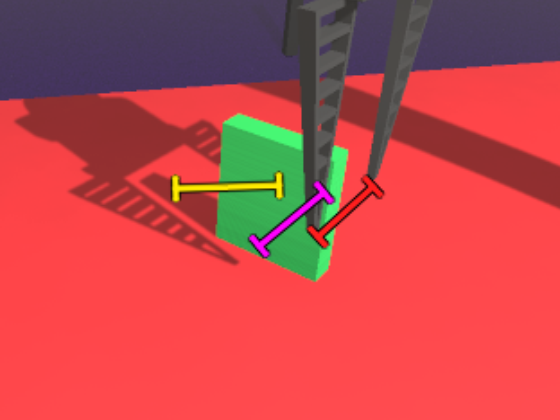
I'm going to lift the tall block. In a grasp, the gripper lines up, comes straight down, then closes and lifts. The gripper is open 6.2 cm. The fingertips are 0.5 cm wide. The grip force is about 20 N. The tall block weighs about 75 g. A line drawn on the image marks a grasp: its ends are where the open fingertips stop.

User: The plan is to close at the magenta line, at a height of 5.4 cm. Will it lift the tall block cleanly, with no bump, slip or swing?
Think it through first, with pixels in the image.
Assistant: Open fingertips: (259, 246) and (323, 192)
Way in: a finger hits the tall block at (338, 153).
Answer: No.
